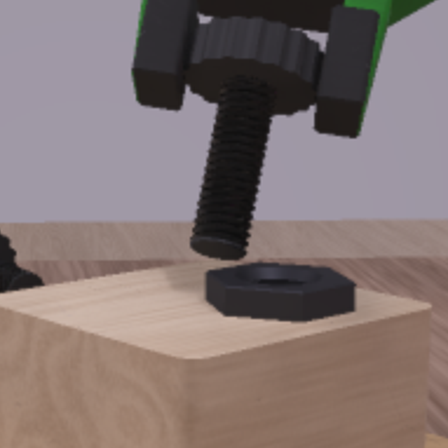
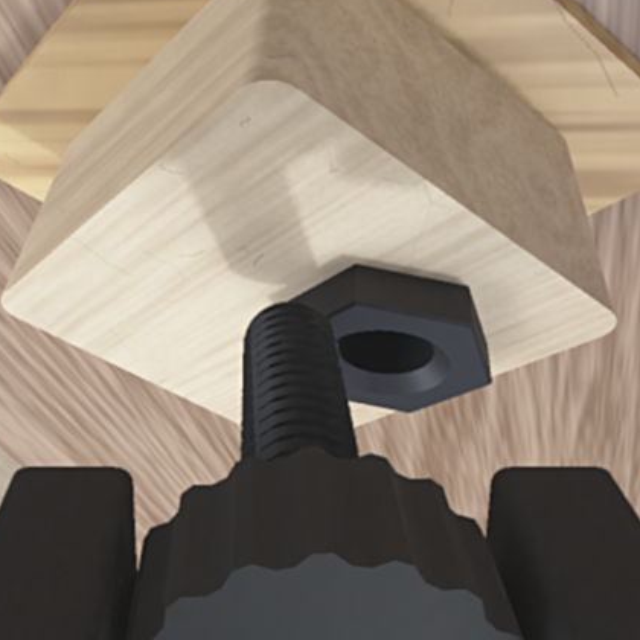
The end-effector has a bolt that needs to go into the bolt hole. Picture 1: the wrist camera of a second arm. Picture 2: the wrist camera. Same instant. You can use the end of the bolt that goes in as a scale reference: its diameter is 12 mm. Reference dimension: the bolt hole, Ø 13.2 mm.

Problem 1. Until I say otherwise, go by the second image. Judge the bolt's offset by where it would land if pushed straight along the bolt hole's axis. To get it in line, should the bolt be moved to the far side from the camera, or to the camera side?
To the far side from the camera, 9.0 mm.
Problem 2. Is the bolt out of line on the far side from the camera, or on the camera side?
On the camera side, 9.0 mm.
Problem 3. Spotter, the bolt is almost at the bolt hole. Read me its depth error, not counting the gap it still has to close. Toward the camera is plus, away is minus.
+9.0 mm
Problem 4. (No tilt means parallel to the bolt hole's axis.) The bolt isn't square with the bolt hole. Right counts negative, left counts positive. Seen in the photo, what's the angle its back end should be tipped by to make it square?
8°
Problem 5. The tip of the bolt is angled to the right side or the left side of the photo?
It is angled to the left side.
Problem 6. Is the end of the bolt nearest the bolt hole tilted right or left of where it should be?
left
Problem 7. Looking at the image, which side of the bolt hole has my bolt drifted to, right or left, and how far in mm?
Left, 12.5 mm
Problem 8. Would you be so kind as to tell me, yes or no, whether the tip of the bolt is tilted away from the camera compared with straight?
Yes
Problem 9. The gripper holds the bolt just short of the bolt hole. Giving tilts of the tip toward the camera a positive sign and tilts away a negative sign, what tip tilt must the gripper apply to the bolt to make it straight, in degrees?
+28°
